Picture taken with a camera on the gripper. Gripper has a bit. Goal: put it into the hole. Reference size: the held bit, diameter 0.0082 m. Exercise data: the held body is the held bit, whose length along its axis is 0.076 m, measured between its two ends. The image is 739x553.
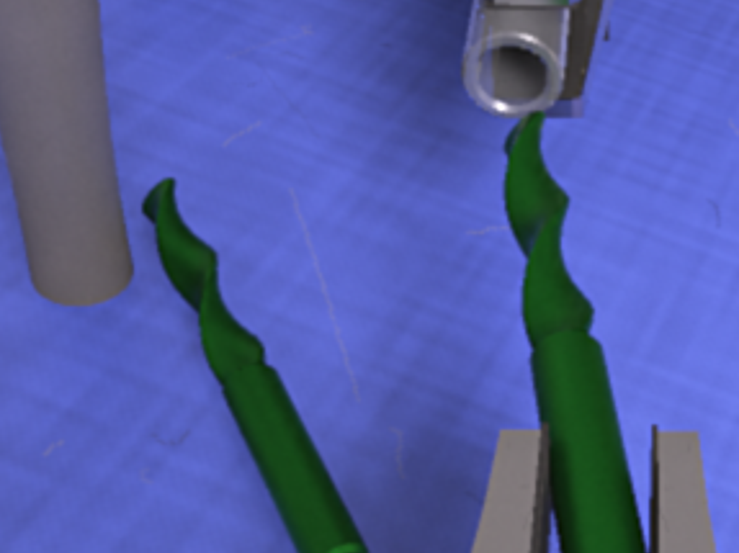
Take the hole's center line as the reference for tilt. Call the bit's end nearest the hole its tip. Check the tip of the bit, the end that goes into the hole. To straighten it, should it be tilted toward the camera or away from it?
Toward the camera
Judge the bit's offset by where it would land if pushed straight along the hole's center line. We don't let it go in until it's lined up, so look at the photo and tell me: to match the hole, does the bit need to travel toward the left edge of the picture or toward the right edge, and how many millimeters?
Toward the left edge, 2.4 mm
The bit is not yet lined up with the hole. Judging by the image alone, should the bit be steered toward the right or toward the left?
Toward the left
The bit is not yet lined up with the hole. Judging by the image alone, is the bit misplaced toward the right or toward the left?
Toward the right
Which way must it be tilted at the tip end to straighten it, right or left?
right
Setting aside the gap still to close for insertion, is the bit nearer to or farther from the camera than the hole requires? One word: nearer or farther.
farther
